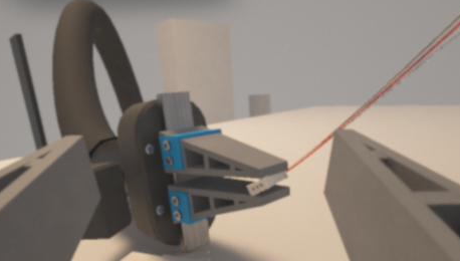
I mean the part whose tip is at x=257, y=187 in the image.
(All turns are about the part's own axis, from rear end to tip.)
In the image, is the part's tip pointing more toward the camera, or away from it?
toward
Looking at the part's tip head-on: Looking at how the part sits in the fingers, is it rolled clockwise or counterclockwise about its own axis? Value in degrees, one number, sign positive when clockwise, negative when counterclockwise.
-25
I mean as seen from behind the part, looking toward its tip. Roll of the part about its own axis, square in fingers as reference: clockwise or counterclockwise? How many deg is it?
clockwise, 25 degrees
